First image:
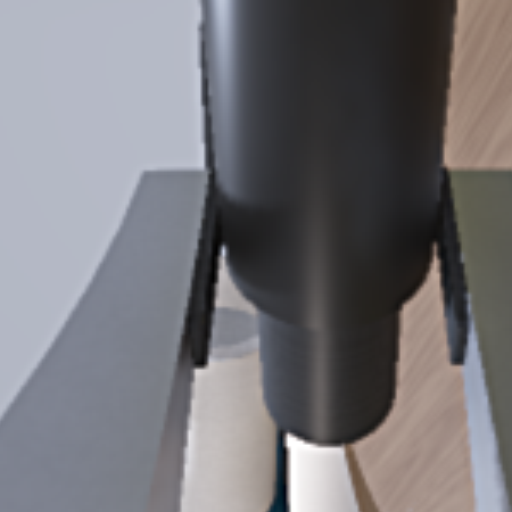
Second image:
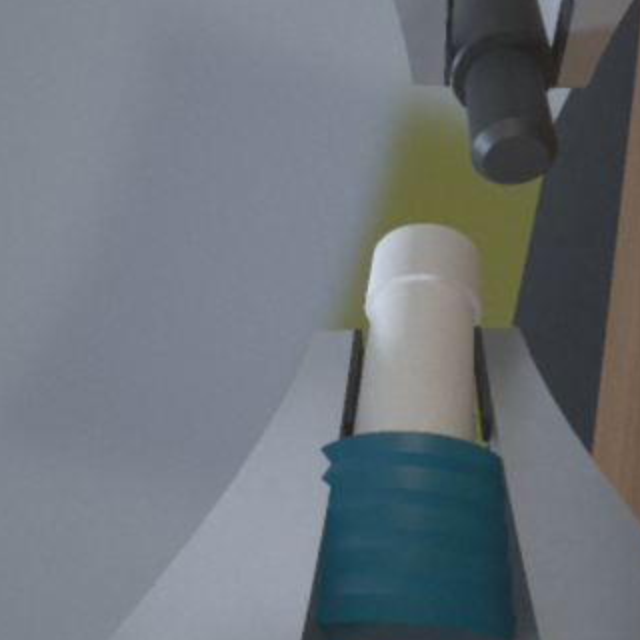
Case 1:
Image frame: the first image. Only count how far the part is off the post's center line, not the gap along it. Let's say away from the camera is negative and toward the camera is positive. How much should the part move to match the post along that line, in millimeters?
+20.4 mm
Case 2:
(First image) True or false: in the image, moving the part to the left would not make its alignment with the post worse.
False
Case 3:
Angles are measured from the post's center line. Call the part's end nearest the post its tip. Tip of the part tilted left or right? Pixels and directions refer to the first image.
Right
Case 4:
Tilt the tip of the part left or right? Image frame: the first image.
Left
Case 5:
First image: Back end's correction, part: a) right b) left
a
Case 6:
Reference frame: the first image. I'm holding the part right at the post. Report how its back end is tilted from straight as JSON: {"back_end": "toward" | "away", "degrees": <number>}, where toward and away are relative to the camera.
{"back_end": "toward", "degrees": 4}
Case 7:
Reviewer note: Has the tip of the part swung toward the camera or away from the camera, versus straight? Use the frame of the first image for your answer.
The tip has swung 4° away from the camera.
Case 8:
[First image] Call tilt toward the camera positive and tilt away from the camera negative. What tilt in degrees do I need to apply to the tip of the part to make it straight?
+4°
